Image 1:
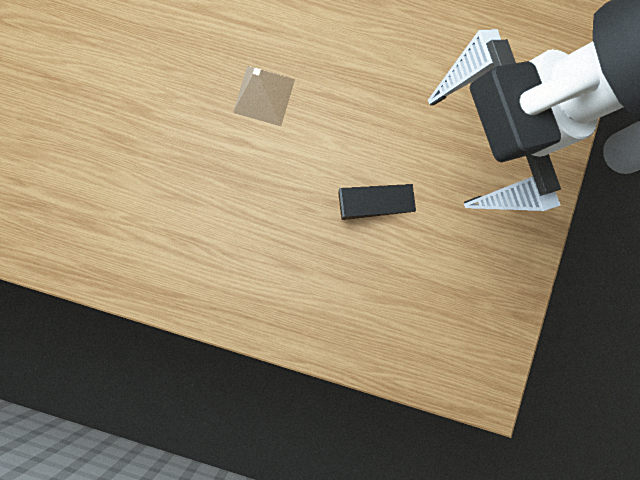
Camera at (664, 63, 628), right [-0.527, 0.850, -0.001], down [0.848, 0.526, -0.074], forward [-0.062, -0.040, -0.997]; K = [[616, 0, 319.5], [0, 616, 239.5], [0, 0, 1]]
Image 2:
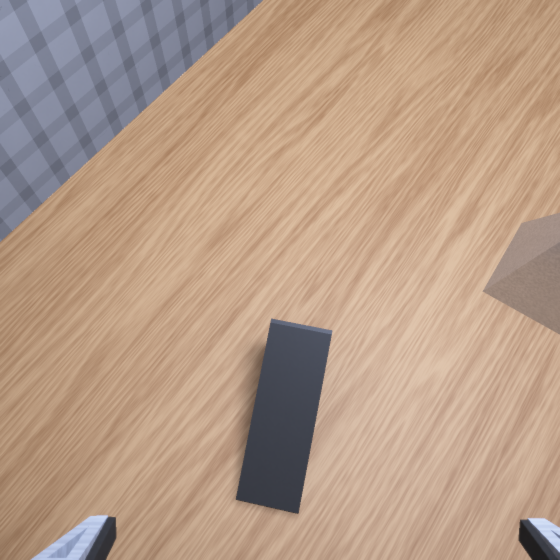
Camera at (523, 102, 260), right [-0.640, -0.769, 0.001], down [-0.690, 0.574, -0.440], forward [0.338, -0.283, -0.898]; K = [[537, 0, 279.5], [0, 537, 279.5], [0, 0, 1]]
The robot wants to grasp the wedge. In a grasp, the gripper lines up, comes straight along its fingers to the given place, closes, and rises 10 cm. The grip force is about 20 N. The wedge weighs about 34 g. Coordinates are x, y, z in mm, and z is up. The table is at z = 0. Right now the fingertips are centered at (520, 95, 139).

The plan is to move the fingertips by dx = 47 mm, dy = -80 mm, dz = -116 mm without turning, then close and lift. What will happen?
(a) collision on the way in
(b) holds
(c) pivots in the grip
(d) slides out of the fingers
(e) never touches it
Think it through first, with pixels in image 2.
Open fingertips: (275, 329) and (450, 330)
Their height above the table: 24 mm
Way in: a finger hits the wedge at (274, 338).
Answer: a

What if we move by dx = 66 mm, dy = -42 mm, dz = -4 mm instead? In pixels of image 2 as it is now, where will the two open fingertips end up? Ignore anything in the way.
(121, 217) and (419, 219)
